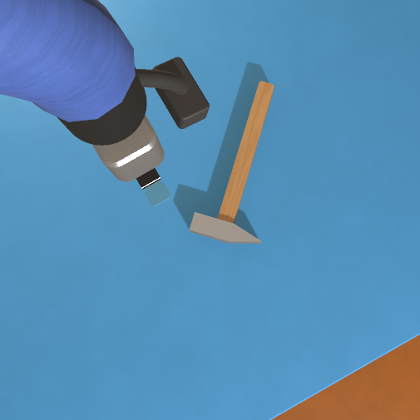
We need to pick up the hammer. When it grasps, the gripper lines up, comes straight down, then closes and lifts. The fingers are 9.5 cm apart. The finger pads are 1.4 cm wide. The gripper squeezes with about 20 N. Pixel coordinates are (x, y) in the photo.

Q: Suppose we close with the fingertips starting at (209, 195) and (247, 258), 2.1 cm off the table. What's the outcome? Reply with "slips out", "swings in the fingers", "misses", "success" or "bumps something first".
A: success
